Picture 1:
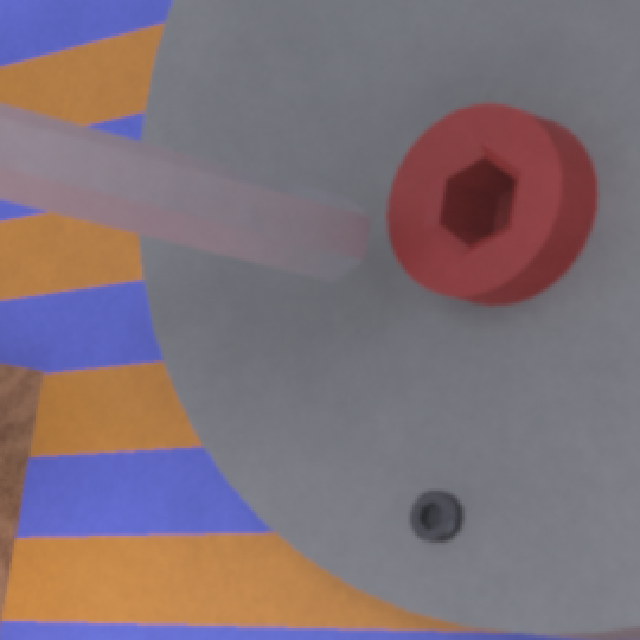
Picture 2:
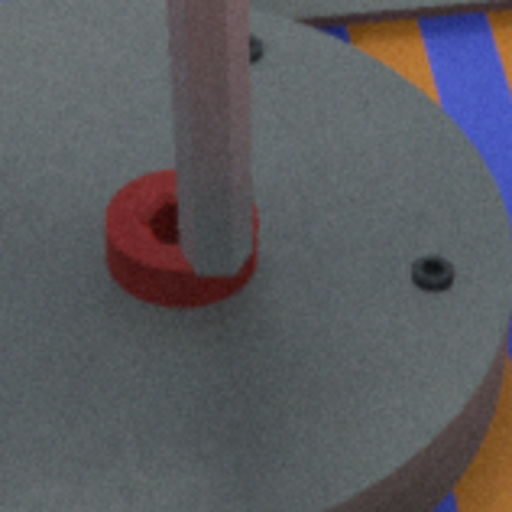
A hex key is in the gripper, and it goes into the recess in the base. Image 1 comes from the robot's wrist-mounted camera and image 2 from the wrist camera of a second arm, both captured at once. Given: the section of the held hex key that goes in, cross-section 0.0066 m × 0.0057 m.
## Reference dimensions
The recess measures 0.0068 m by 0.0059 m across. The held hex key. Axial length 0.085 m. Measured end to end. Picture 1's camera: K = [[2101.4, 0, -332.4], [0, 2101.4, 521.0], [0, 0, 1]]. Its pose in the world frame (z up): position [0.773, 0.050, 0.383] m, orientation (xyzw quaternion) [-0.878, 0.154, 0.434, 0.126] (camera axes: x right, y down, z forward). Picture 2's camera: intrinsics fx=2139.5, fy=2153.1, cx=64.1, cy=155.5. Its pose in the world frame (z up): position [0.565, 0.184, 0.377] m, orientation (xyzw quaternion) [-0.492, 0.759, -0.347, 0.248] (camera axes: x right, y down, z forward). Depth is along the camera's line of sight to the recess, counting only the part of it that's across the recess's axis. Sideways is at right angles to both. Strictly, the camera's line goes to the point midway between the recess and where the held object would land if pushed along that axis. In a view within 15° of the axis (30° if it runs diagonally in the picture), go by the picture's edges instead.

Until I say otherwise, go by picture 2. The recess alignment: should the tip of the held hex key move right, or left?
Left

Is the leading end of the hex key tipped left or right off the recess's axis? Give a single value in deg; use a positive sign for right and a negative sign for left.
2

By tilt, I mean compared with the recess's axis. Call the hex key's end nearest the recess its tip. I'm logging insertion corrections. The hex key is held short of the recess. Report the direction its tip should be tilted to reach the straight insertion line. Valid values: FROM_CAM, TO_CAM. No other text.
TO_CAM

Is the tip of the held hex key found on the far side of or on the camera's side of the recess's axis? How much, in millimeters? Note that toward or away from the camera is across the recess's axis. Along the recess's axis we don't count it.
Camera's side, 8.5 mm

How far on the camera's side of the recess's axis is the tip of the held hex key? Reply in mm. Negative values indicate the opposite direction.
8.5
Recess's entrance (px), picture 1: (471, 200)
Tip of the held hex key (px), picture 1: (343, 240)
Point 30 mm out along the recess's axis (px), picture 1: (210, 119)
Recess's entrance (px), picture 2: (181, 218)
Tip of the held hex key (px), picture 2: (216, 253)
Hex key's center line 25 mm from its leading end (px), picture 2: (209, 60)
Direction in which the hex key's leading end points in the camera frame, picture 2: [0.08, 0.66, 0.75]
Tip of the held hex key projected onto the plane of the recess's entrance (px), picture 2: (216, 279)
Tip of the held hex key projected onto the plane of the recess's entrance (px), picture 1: (369, 247)
